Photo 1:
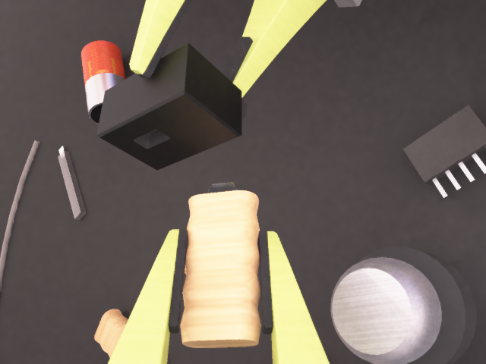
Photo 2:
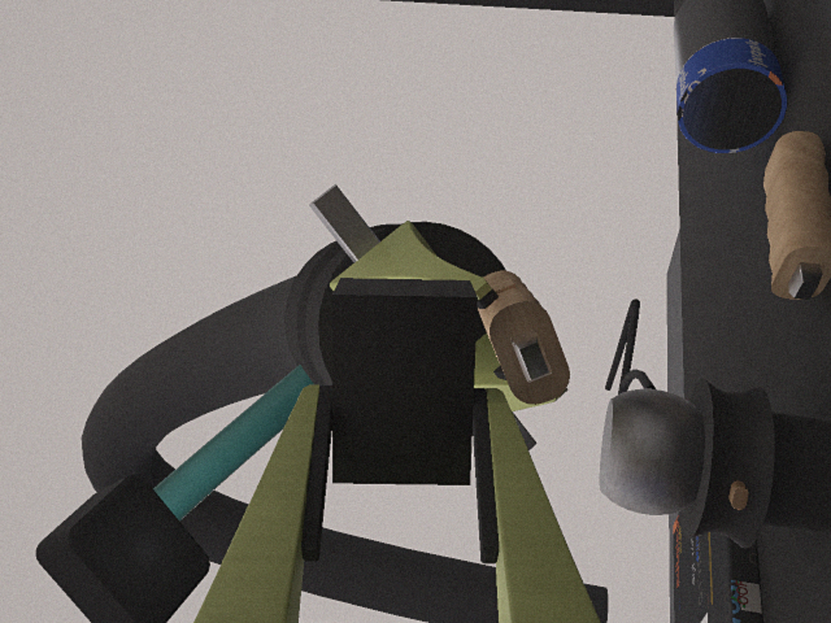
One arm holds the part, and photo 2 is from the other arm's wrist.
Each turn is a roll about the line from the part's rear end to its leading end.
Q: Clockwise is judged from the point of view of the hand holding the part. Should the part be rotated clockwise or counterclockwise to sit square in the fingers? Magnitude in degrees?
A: 15.3 degrees clockwise
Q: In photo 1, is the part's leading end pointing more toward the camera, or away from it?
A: away
